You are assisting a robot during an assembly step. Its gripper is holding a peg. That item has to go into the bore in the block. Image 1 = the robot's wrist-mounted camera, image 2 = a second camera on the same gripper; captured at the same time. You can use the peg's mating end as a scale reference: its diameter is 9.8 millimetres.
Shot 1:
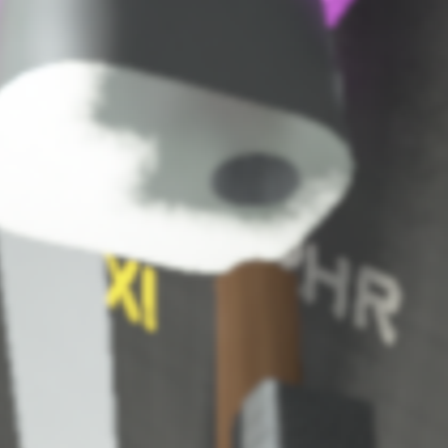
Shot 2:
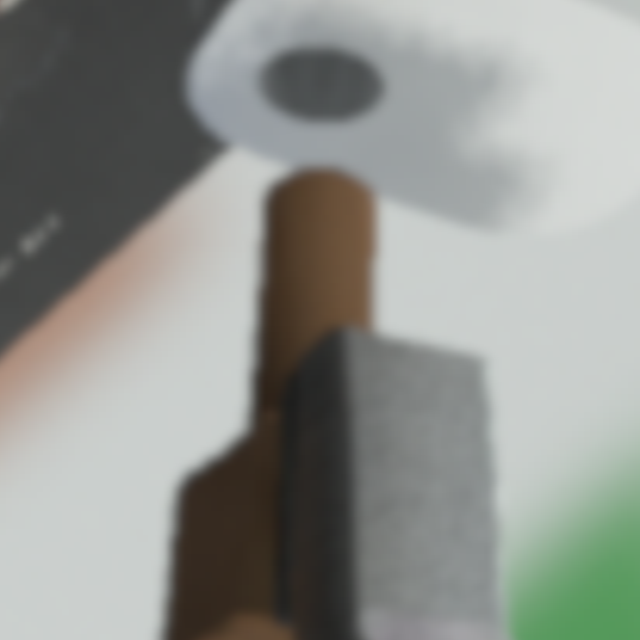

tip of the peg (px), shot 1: [256, 270]
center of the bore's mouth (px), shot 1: [255, 181]
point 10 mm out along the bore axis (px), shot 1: [260, 247]
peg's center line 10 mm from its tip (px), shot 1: [259, 345]
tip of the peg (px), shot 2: [320, 188]
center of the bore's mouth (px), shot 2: [320, 85]
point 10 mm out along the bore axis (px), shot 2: [315, 177]
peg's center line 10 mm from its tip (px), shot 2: [316, 287]
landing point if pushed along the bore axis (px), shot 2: [326, 74]
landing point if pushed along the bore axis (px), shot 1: [251, 189]
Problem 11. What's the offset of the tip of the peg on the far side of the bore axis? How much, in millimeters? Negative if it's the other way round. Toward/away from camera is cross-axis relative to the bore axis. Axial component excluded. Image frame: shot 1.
1.6
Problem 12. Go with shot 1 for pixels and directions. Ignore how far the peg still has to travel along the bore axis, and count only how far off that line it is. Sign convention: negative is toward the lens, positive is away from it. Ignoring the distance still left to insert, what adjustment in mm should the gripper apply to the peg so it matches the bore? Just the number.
-1.6
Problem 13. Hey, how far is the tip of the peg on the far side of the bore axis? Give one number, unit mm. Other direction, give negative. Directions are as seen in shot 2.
-1.7
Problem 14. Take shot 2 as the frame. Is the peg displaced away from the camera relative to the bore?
No
